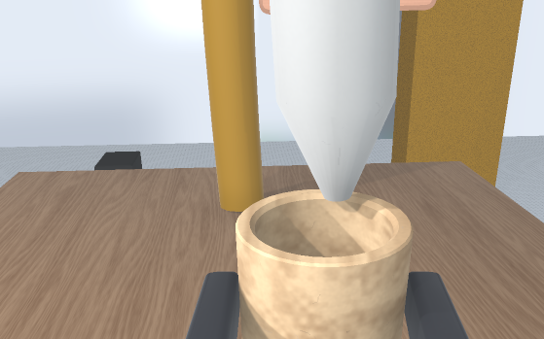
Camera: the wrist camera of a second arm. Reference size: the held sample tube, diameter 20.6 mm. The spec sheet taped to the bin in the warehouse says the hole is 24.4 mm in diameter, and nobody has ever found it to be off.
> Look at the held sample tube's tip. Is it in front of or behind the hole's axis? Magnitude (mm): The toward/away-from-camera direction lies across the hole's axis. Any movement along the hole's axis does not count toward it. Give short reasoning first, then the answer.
Leading end at [337, 195], hole at [324, 221]
Gap along the axis ≈ 1.0 mm
Pushed straight in, it lands at [337, 200]
Its miss has a component of 21.4 px away from the viewer
Scale that way ≈ 2.25 px/mm
Offset = 21.4 / 2.25 = 9.5 mm
Answer: Behind, 9.5 mm
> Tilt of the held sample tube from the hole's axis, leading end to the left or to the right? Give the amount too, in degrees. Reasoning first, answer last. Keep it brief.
Leading end at [337, 195]
30 mm back along its center line: [334, 24]
If it were straight, that would be at [344, 23]
The difference has a component of 9.2 px to the left
At about 6.2 px/mm, that's 9.2 / 6.2 = 1.5 mm
Its tail end leans asin(1.5 / 30) = 3° that way, so its leading end points to the right
Answer: Right, 3°
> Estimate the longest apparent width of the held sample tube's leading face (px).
27 px
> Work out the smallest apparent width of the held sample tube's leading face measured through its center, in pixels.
11 px
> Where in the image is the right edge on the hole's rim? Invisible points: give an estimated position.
[393, 223]
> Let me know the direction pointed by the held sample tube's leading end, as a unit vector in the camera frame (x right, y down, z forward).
[0.05, 0.84, 0.54]
